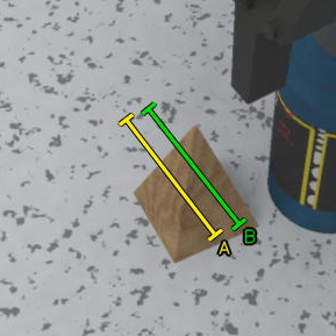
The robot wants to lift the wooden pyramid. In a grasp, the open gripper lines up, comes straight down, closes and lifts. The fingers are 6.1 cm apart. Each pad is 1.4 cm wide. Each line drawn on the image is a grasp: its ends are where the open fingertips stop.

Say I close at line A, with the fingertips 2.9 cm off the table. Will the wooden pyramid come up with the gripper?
Yes.
